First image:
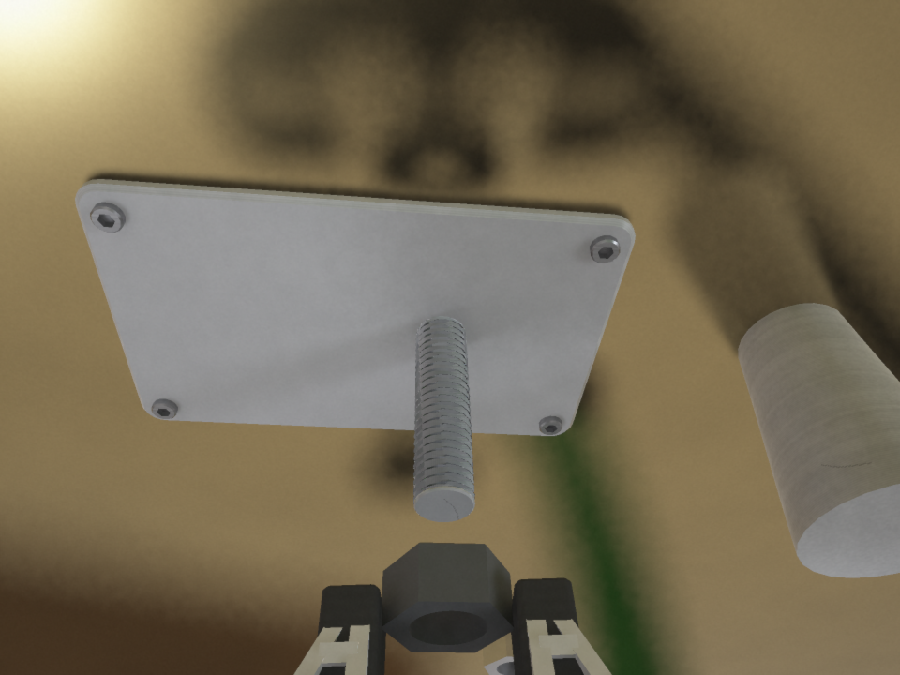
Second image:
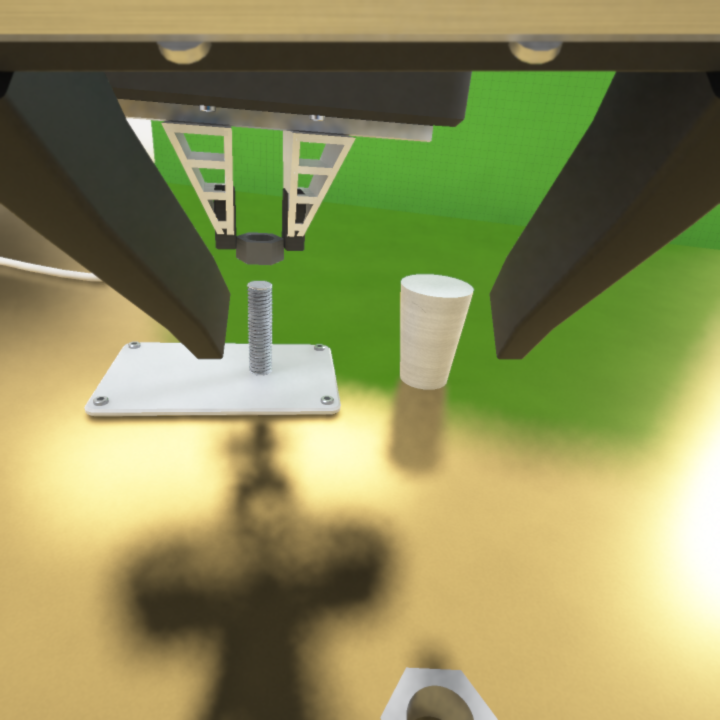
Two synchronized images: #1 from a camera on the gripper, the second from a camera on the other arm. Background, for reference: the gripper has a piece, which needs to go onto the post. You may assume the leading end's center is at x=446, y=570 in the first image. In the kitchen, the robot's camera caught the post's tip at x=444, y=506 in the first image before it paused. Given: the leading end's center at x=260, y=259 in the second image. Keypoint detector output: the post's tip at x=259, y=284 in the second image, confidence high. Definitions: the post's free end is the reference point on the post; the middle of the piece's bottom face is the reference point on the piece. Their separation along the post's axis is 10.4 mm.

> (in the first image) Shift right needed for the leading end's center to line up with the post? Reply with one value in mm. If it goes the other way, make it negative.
-0.2
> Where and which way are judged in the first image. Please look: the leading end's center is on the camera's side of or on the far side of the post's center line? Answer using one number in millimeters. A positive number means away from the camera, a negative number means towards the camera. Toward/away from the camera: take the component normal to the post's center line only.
0.4
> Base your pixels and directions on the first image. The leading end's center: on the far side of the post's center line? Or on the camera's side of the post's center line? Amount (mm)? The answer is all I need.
Far side, 0.4 mm
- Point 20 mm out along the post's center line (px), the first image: x=446, y=635
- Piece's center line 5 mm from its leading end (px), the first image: x=447, y=603
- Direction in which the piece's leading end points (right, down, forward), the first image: [-0.03, -0.69, 0.72]
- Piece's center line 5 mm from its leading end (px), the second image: x=260, y=246
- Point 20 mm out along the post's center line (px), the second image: x=259, y=234
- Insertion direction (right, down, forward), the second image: [-0.08, 0.89, 0.44]
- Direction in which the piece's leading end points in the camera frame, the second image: [-0.08, 0.89, 0.44]
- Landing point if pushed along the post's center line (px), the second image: x=260, y=284
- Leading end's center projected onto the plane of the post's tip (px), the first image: x=445, y=508
